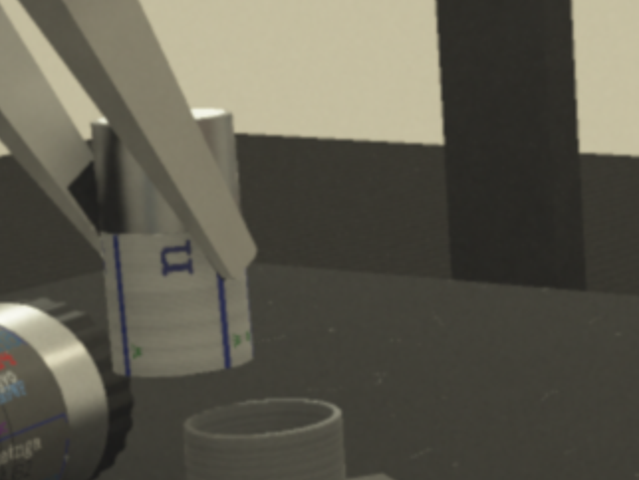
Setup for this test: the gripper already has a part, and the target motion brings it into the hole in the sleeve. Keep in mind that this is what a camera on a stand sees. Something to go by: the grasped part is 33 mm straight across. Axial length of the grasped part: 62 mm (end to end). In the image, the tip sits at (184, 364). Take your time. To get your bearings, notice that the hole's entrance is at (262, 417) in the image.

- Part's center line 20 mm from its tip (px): (176, 283)
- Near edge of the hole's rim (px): (264, 434)
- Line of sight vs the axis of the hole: 77°
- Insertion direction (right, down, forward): [0.03, 0.99, 0.17]
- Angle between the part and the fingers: 35°
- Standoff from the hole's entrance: 11 mm
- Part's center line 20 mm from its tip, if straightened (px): (177, 284)
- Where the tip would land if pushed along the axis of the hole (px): (187, 407)

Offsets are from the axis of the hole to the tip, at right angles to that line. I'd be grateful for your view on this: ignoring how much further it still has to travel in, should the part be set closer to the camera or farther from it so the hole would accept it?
closer

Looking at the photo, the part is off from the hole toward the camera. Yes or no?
No

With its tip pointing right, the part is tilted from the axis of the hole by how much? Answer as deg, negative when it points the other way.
1

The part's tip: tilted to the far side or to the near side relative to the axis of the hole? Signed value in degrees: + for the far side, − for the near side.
-2

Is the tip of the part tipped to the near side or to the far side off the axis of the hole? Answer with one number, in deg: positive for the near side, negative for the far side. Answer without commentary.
2
